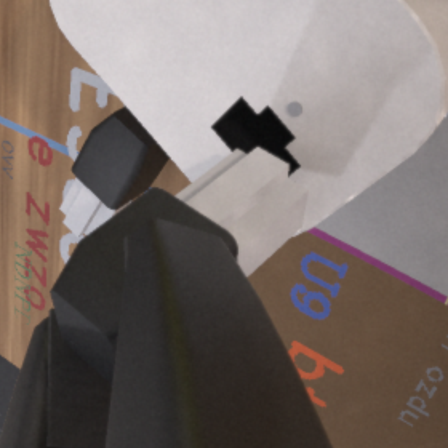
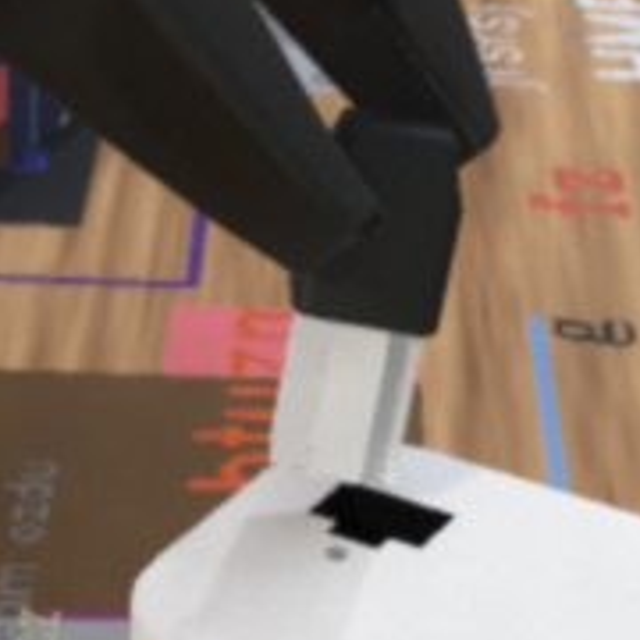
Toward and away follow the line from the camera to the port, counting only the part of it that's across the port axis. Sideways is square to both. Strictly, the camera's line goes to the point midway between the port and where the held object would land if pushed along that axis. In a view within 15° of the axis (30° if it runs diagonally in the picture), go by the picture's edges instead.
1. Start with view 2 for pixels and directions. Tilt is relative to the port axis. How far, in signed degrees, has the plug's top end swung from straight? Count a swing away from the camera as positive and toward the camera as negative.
+15.6°
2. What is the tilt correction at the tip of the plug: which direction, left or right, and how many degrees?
Right, 8.4°
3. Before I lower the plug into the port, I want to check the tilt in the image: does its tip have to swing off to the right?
Yes
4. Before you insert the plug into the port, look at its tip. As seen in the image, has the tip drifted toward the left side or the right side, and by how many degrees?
The left side, 8.4 degrees
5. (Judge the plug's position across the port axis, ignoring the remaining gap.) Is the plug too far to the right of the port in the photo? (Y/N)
N
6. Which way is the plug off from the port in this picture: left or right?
left
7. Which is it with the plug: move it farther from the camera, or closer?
Move it closer to the camera, 2.4 mm.
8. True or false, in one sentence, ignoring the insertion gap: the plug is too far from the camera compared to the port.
True, it is too far from the camera.
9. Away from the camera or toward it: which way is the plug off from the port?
away
